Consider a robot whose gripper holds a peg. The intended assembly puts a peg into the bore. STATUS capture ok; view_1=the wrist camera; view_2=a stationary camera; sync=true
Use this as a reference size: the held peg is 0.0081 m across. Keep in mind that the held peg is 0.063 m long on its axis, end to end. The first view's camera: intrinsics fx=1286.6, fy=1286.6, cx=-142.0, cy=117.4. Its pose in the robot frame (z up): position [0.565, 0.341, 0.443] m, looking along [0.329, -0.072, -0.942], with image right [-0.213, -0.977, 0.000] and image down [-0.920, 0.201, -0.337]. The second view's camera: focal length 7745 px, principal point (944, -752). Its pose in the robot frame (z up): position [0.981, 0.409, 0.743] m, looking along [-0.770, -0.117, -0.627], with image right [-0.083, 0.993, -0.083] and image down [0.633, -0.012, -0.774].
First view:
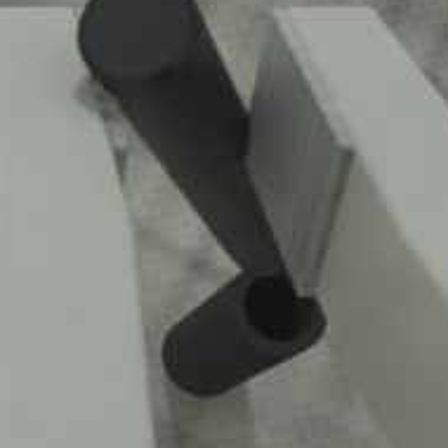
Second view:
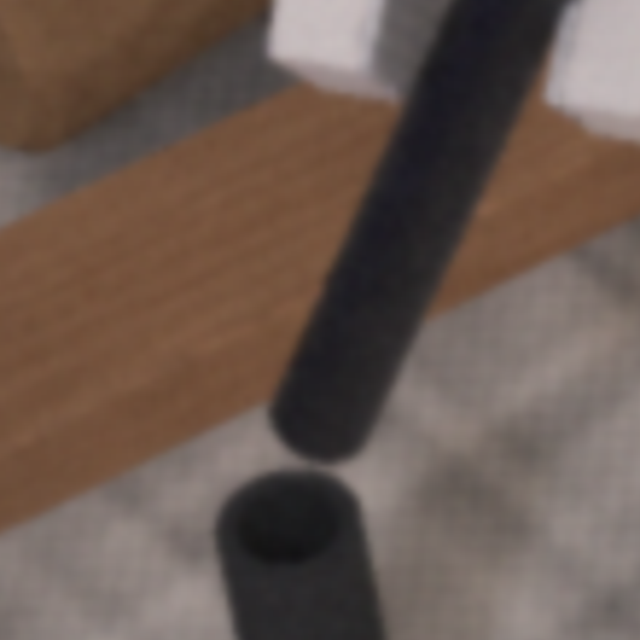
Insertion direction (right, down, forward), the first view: [0.00, 0.34, 0.94]
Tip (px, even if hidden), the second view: (318, 423)
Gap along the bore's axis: 0.0171 m
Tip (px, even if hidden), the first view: (264, 240)
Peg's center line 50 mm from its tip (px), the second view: (497, 32)
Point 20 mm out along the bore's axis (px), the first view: (338, 268)

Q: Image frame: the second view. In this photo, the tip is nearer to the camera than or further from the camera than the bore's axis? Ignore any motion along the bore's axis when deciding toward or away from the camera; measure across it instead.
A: Nearer

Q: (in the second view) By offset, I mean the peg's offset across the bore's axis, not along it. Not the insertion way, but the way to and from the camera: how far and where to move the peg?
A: 6.4 mm farther from the camera
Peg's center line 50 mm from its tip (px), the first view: (174, 91)
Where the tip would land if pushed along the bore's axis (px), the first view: (221, 275)
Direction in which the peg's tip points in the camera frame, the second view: [-0.31, 0.66, 0.68]
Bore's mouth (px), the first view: (279, 306)
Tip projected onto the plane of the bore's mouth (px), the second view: (347, 573)

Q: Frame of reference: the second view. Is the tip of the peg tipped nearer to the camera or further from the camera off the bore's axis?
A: Further

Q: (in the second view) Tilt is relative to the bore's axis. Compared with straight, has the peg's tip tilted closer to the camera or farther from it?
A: Farther from the camera.
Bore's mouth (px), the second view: (288, 524)

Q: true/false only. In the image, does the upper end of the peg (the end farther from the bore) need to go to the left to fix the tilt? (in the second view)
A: true

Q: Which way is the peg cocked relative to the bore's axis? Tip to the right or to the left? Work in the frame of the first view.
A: Right
